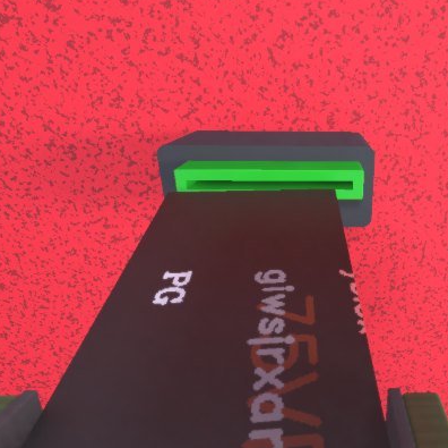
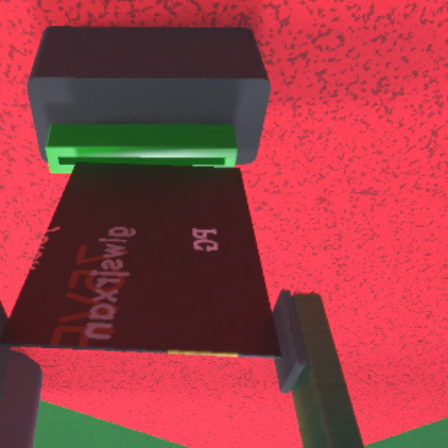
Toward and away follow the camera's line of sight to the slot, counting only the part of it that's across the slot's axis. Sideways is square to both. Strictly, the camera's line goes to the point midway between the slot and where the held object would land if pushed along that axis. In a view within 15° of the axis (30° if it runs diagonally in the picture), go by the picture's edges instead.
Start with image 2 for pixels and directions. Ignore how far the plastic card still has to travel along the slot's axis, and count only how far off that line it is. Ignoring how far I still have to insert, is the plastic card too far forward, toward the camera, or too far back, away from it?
It's too far forward.
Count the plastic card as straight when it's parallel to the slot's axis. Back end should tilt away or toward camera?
away
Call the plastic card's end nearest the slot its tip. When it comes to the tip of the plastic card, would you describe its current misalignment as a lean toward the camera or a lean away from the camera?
Away
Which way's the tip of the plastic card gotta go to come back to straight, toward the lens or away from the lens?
Toward
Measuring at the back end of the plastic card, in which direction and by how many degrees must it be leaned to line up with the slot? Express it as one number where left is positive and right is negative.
-3°
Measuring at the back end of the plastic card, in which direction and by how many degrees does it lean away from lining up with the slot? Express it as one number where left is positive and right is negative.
+3°
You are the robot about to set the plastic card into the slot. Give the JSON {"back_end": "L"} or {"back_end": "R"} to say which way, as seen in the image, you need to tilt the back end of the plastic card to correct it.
{"back_end": "R"}
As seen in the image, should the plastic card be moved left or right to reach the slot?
Left
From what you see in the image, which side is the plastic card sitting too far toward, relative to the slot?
The right
